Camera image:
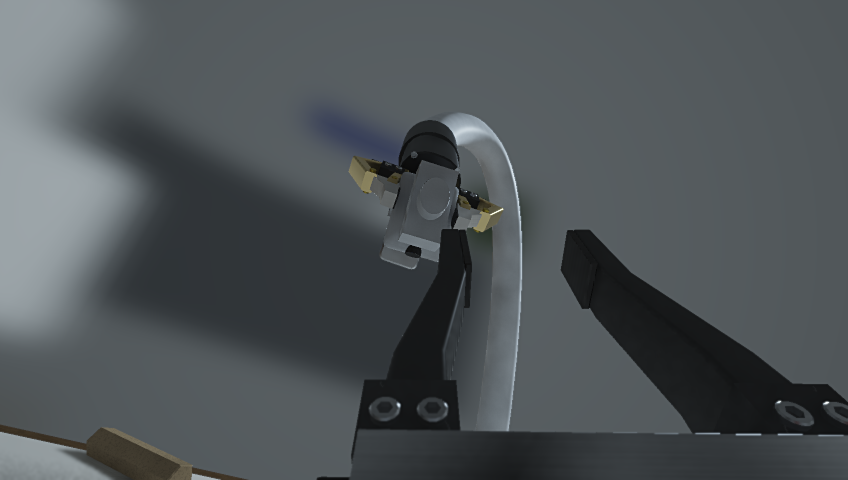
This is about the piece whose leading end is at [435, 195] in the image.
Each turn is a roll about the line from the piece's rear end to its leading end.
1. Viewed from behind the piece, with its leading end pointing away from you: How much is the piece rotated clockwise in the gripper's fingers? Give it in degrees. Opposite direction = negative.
3
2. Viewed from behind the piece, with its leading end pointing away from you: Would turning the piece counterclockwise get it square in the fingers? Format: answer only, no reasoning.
Yes
